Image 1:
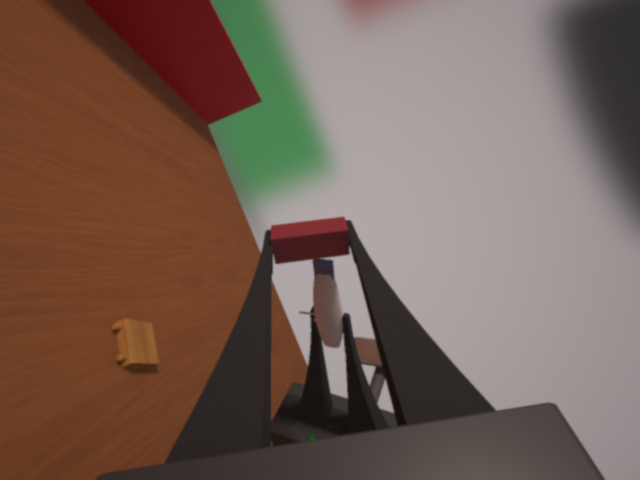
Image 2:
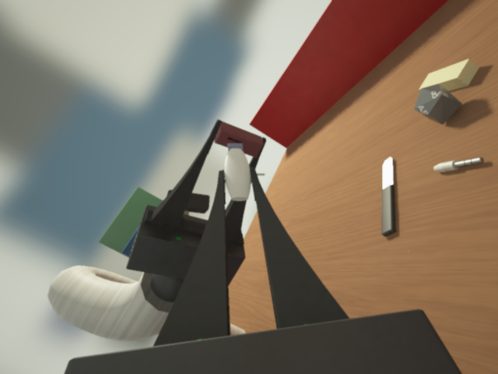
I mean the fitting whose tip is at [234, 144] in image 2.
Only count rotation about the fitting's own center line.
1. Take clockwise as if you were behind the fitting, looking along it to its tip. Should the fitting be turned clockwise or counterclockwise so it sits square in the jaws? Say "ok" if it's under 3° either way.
Counterclockwise

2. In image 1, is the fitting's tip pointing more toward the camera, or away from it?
Toward
